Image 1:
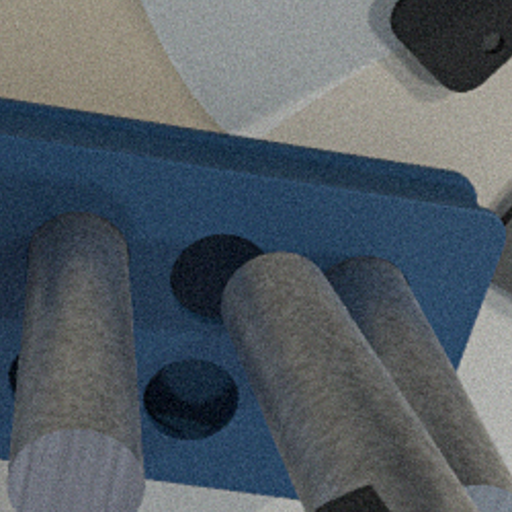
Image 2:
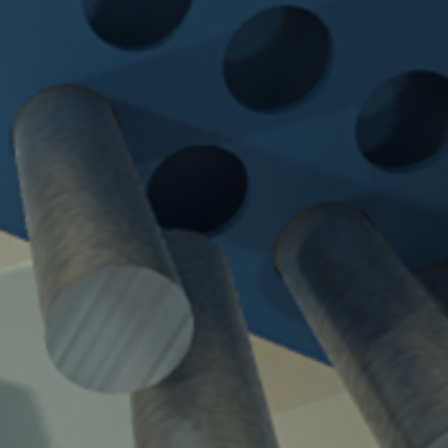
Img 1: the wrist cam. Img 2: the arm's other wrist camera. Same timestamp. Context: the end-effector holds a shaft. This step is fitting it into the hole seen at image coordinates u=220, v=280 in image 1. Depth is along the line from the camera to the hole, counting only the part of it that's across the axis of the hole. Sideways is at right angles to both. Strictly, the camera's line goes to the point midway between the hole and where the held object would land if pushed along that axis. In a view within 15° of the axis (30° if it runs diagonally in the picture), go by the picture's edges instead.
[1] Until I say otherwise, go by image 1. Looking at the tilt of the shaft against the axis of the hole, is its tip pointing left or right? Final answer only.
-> left

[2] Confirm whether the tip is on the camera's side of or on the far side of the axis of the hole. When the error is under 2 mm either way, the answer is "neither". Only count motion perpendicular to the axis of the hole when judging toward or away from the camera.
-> camera's side

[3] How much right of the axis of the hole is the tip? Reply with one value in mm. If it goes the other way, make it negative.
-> 8.0

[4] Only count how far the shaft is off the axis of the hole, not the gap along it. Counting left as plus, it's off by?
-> -8.0 mm
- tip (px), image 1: [275, 302]
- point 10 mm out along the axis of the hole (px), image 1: [226, 306]
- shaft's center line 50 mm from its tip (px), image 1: [369, 477]
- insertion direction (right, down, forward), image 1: [0.00, -0.47, 0.88]
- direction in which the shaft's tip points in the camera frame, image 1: [-0.09, -0.43, 0.90]
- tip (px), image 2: [174, 279]
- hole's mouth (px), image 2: [198, 194]
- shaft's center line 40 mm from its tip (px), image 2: [200, 425]
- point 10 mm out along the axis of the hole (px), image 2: [210, 217]
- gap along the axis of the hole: 22.1 mm
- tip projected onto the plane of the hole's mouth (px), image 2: [151, 221]
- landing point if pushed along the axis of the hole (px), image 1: [257, 244]
